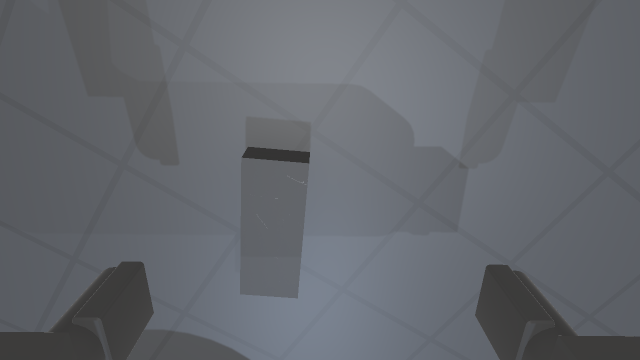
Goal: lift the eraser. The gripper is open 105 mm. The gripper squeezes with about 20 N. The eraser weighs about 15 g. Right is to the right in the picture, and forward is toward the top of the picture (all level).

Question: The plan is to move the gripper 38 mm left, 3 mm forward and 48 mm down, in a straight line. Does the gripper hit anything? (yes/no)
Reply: yes
